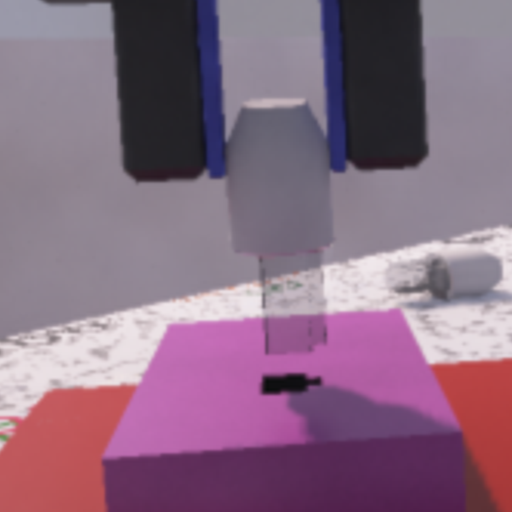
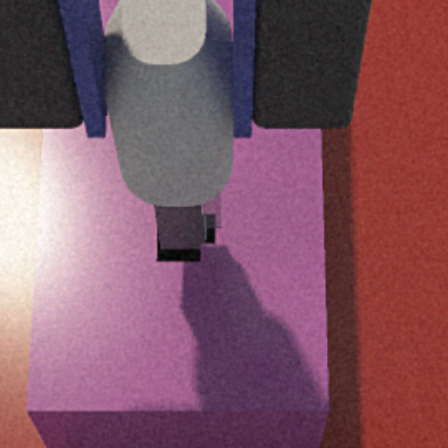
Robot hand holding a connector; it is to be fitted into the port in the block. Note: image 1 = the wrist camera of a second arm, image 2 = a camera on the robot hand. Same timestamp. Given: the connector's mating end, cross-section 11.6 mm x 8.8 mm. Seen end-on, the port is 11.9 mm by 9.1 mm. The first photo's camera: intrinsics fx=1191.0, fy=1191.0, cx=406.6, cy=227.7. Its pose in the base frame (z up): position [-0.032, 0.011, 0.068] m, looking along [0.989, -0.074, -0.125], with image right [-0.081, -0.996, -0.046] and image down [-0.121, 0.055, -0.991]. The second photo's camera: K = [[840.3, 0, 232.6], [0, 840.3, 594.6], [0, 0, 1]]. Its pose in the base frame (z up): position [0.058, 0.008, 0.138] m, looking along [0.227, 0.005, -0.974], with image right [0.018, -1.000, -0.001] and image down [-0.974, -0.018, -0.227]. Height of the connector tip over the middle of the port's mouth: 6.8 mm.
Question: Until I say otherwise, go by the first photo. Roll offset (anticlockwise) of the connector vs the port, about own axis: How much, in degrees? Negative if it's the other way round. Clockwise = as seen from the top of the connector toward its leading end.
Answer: 0
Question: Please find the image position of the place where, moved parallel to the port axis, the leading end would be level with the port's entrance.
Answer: (291, 387)
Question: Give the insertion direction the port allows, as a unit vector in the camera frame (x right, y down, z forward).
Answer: [0.05, 0.99, 0.13]
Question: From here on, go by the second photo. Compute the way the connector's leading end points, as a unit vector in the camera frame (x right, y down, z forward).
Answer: [0.00, 0.14, 0.99]
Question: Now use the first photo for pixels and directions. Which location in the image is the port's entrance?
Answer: (284, 383)
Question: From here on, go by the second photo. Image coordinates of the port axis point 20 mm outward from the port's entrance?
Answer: (169, 130)
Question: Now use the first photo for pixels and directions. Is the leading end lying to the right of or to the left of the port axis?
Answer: Right
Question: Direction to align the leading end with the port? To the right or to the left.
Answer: Left
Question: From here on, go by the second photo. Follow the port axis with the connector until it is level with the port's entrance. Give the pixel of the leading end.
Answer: (186, 242)
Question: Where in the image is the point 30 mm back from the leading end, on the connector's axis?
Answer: (167, 55)
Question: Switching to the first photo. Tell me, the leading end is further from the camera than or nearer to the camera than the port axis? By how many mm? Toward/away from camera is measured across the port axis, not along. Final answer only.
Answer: Nearer, 2.5 mm
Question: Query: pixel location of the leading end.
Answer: (289, 342)
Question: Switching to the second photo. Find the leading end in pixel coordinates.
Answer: (183, 213)
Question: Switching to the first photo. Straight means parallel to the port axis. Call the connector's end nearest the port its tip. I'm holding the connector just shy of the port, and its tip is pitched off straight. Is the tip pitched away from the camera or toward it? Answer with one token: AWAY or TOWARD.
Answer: AWAY
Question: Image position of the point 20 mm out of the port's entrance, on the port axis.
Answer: (276, 251)
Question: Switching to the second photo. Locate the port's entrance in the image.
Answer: (179, 228)
